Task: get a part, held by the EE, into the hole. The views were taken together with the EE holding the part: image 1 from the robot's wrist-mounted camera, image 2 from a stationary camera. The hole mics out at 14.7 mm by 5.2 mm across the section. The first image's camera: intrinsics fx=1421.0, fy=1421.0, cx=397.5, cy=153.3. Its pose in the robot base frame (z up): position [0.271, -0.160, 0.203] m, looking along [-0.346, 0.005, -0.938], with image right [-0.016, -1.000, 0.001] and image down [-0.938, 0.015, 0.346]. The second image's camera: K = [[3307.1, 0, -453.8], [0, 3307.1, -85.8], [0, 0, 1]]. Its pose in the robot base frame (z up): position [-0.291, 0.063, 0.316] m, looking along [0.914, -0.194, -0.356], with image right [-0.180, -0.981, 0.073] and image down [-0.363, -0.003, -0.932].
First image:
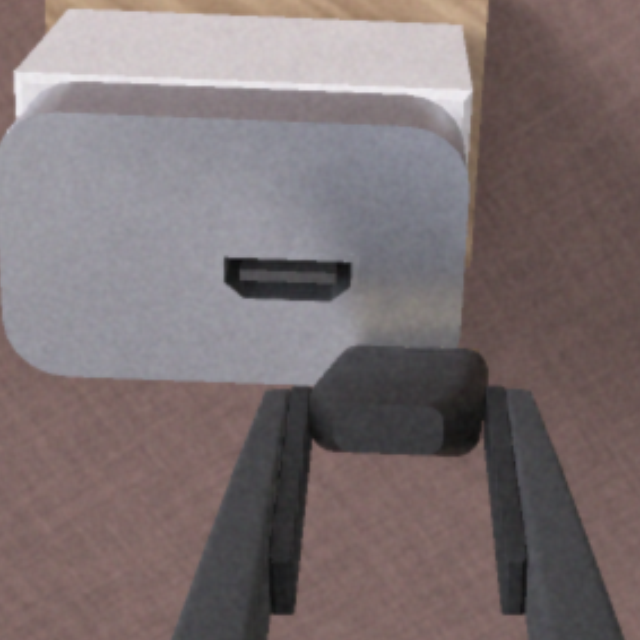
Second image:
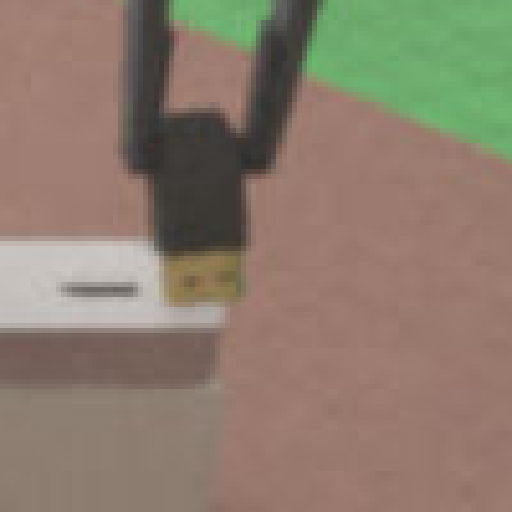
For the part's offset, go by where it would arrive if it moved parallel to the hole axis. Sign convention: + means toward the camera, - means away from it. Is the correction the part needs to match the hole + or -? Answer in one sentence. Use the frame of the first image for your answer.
The correction is +.
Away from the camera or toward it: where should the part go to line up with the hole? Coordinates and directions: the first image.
Toward it
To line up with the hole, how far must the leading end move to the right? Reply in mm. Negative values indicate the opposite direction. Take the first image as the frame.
-15.9
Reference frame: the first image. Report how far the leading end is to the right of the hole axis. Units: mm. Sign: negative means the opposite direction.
15.9
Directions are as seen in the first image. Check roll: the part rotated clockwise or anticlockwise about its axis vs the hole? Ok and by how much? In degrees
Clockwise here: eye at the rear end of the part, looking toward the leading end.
2 degrees anticlockwise
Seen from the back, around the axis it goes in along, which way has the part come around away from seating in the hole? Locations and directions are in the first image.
Counterclockwise
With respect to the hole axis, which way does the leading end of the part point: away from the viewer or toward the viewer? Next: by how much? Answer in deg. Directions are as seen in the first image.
18 degrees away
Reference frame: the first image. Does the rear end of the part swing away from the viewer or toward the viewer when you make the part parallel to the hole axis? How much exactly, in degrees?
18 degrees away
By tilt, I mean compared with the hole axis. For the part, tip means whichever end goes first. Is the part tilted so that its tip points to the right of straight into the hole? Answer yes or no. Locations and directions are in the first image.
yes
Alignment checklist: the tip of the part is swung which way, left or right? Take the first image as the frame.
right
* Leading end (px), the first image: [418, 365]
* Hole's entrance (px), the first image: [287, 279]
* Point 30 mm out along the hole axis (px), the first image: [264, 414]
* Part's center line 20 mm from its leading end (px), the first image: [402, 399]
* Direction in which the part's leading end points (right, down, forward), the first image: [0.10, -0.03, 0.99]
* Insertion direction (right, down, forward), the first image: [0.00, -0.35, 0.94]
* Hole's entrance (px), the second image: [101, 291]
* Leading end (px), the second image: [204, 302]
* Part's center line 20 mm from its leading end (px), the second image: [196, 188]
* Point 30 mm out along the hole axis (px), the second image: [124, 136]
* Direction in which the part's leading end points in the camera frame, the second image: [0.08, 0.99, 0.06]
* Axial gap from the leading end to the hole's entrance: 2.7 mm
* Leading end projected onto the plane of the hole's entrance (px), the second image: [202, 316]
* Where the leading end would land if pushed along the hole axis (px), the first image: [418, 354]
